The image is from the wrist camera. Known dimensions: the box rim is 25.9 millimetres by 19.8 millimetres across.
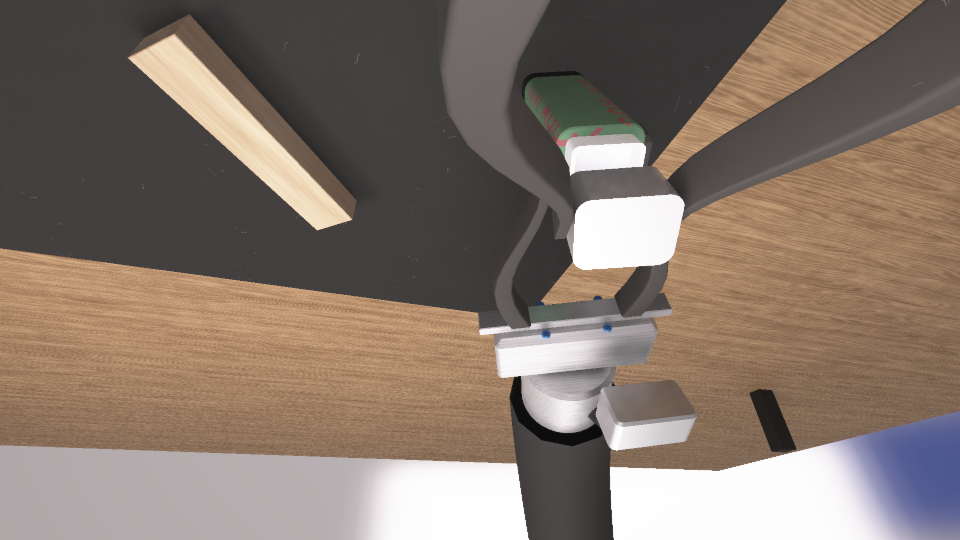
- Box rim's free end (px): x=606, y=171
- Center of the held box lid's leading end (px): x=610, y=202
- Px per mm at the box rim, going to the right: 2.8
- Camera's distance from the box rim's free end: 16.0 cm
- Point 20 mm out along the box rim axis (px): x=624, y=196
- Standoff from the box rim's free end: 21.8 mm
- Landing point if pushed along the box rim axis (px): x=591, y=174
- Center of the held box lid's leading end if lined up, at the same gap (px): x=626, y=199

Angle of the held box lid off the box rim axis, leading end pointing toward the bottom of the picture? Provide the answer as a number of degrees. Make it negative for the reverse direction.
-1

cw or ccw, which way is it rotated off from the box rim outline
ccw

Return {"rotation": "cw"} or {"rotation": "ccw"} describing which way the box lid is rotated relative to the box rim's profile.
{"rotation": "ccw"}

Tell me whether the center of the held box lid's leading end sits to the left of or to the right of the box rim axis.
Left

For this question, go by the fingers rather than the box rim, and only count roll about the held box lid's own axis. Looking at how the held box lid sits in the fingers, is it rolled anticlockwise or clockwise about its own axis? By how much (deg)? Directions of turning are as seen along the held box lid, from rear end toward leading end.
0 deg

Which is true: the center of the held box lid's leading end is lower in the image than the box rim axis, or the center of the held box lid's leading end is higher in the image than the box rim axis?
Lower

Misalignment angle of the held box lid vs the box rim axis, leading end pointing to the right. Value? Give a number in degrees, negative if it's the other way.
+4

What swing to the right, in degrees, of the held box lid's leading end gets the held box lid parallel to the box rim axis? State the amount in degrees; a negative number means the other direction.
-4

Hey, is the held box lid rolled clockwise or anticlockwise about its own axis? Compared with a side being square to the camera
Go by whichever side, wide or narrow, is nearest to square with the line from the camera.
Clockwise
